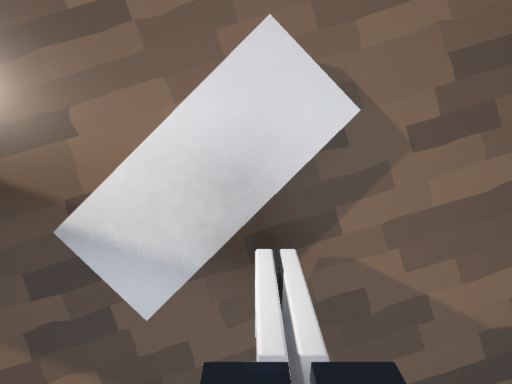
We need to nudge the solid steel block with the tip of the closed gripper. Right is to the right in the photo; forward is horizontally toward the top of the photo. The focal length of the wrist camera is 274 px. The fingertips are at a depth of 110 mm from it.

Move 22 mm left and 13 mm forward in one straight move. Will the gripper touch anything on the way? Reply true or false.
true

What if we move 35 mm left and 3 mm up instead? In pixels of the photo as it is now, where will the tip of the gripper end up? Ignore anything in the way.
(185, 275)

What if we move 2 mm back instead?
(274, 277)
